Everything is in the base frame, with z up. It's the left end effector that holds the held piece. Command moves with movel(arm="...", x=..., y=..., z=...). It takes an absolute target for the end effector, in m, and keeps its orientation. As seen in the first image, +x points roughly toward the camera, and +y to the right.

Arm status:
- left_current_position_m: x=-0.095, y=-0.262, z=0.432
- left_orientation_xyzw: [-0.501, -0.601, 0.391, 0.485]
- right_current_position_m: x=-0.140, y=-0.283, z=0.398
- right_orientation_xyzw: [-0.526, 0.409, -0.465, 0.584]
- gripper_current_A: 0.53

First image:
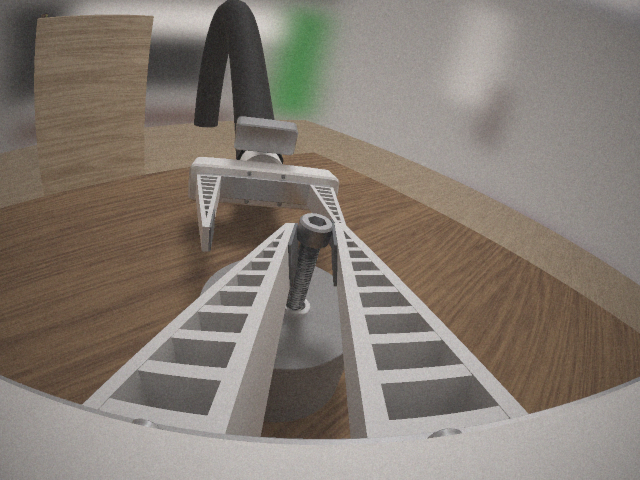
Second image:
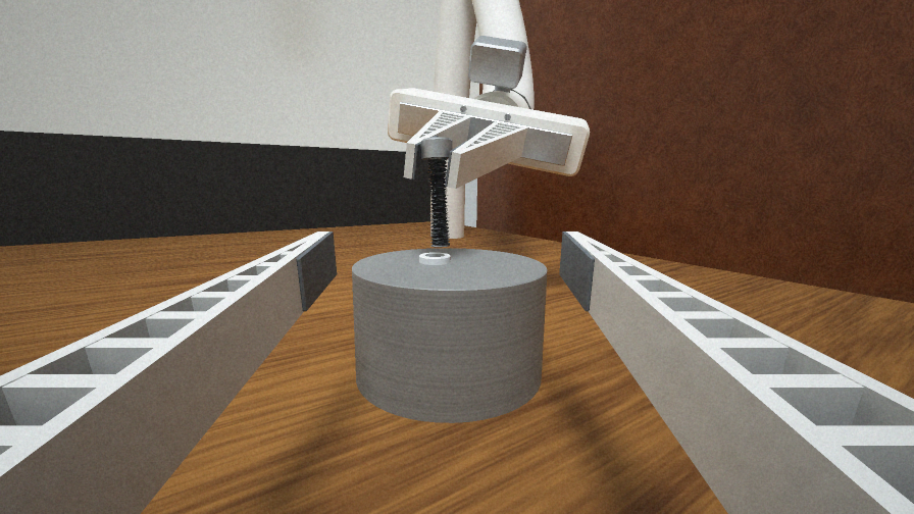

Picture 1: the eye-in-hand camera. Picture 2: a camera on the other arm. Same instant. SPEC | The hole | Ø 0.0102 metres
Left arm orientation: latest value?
[-0.501, -0.601, 0.391, 0.485]
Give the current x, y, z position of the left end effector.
x=-0.095, y=-0.262, z=0.432
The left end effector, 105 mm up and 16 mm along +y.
movel(arm="left", x=-0.095, y=-0.246, z=0.537)
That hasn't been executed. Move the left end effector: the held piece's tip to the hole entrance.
movel(arm="left", x=-0.100, y=-0.261, z=0.428)
